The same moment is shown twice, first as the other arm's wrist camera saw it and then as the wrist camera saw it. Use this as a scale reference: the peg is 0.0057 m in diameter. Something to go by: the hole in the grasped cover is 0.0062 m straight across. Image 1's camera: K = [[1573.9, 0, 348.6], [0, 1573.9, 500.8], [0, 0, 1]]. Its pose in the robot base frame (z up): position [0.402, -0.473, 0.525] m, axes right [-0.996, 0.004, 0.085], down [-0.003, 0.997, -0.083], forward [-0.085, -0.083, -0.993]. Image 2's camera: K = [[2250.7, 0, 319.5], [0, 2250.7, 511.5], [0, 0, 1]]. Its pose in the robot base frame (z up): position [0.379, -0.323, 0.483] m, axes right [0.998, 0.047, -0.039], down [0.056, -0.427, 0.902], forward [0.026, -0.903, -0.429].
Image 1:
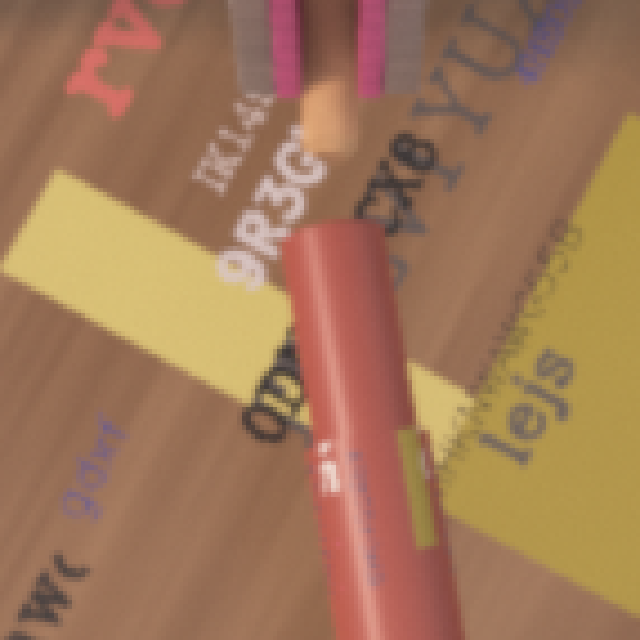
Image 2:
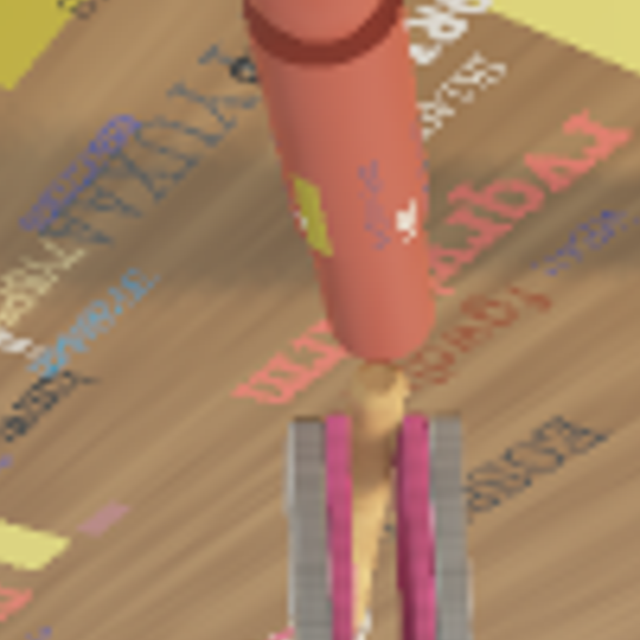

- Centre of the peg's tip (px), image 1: (330, 157)
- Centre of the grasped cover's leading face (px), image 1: (331, 234)
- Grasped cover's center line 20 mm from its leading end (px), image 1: (365, 428)
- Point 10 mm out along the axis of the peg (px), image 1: (331, 255)
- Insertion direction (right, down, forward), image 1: [-0.01, -0.99, 0.13]
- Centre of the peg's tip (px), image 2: (379, 380)
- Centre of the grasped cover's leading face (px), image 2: (381, 315)
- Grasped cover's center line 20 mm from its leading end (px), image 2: (361, 207)
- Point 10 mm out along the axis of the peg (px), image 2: (386, 334)
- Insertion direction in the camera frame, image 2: [-0.05, 0.39, 0.92]
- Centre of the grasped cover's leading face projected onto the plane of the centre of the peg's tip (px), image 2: (376, 346)
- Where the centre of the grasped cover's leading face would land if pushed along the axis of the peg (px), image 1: (331, 170)
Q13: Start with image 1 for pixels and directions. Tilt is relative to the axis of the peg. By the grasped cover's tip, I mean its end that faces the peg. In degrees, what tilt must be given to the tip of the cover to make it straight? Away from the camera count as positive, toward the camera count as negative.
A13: +2°
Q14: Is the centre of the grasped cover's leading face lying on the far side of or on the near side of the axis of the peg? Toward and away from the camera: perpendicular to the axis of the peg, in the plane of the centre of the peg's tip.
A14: Far side
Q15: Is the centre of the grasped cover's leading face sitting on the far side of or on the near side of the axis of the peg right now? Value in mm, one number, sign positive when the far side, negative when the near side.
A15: 3.8
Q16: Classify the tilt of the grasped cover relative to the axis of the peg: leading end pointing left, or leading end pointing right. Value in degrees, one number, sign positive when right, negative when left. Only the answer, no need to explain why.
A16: -9
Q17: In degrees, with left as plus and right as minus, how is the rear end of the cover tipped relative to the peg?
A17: -9°
